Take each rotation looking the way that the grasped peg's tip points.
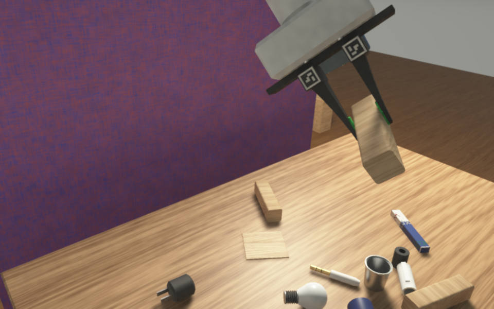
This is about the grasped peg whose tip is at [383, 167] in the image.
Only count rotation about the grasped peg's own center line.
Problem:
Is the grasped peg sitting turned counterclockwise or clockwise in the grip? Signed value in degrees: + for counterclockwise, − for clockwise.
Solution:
-1
